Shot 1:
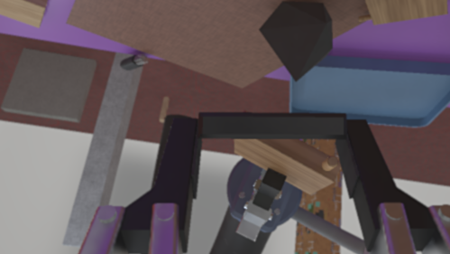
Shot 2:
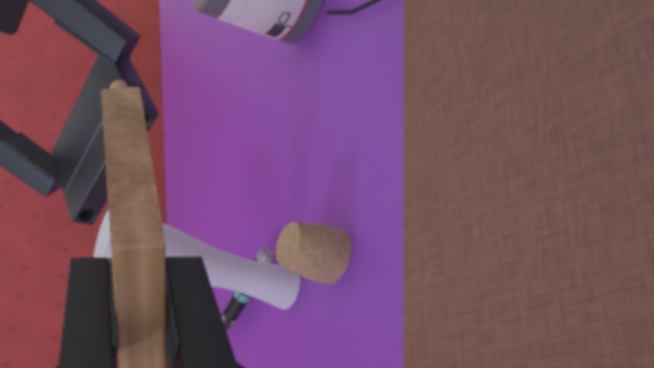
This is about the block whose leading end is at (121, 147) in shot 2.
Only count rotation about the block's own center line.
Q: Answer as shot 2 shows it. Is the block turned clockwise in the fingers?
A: No
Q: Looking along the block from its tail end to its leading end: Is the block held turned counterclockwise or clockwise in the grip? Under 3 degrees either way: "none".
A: Counterclockwise
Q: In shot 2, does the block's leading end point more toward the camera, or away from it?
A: Away
